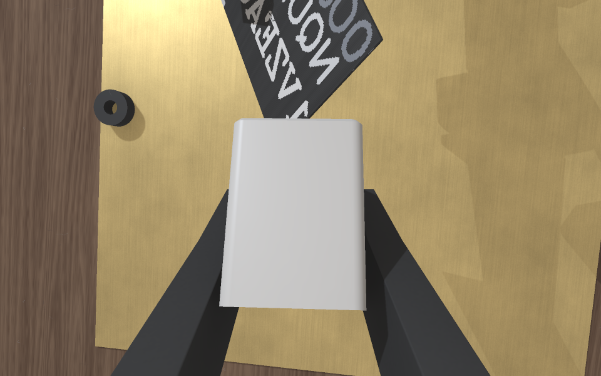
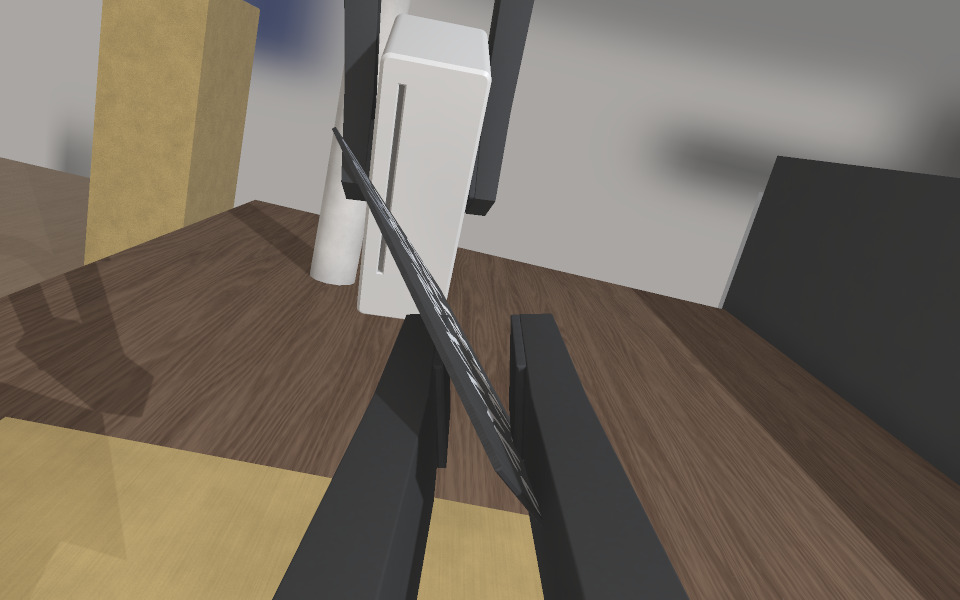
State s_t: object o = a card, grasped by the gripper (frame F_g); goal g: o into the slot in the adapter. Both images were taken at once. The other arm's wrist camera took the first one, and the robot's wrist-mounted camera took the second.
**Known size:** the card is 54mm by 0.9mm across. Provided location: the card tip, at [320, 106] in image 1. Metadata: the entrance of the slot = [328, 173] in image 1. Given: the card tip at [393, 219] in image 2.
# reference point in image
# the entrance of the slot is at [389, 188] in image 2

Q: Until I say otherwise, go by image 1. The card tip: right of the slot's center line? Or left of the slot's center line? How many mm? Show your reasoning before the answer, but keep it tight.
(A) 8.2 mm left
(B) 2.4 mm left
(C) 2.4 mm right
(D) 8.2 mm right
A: Leading end at [320, 106], slot at [328, 173]
Gap along the axis ≈ 19.4 mm
Pushed straight in, it lands at [319, 169]
Its miss has a component of 8.7 px left
Scale that way ≈ 3.62 px/mm
Offset = 8.7 / 3.62 = 2.4 mm
Answer: B

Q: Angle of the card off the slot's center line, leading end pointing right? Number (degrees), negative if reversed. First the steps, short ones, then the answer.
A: Leading end at [320, 106]
30 mm back along its center line: [286, 24]
If it were straight, that would be at [321, 19]
The difference has a component of 34.8 px left
At about 3.22 px/mm, that's 34.8 / 3.22 = 10.8 mm
Its rear end leans asin(10.8 / 30) = 21° that way, so its leading end points right
Answer: 21

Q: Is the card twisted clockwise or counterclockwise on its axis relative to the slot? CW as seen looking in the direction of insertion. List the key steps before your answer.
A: Across its leading end, its midline runs from [279, 150] to [378, 44]
Matched to the slot, that would run from [319, 141] to [322, 51]
So it's rolled about 34° counterclockwise
Answer: Counterclockwise

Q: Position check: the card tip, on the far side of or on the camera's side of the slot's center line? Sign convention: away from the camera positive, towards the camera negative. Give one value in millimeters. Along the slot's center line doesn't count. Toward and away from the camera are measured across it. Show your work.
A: Image 1: leading end at [320, 106], slot at [328, 173]
Image 2: leading end at [393, 219], slot at [389, 188]
Let g be the gap along the axis, d the offset away from image 1's camera, and s the offset to the right in image 1
s ≈ -2.4 mm
In image 1 it looks 19.2 mm out along the axis: 0.95 g - 0.33 d = 19.2
In image 2 it looks 6.8 mm out along the axis: 0.48 g + 0.88 d + 0.04 s = 6.8
Solving: g = 19.3 mm, d = -2.7 mm
Answer: -2.7

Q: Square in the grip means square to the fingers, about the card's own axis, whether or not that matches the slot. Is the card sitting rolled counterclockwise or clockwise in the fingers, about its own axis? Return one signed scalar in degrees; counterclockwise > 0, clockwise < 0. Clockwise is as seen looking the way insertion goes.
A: 22
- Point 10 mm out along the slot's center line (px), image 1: [328, 140]
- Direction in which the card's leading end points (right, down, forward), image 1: [0.34, 0.90, -0.28]
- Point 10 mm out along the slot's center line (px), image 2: [385, 207]
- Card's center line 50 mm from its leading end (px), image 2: [469, 368]
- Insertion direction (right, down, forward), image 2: [-0.02, -0.61, 0.79]
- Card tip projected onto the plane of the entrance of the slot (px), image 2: [400, 181]
